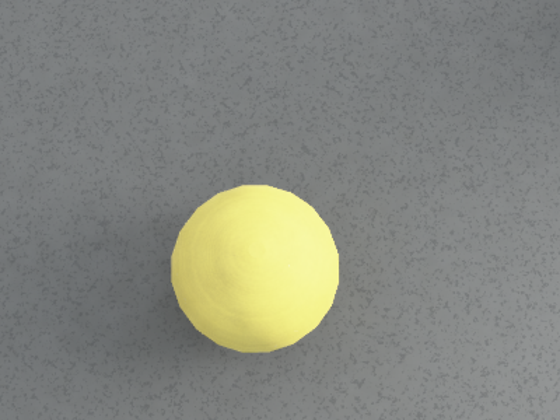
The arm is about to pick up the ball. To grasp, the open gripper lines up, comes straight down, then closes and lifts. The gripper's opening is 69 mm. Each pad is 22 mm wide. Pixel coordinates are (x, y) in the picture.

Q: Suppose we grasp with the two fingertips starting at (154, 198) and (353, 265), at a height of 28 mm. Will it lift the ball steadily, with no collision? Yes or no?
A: Yes
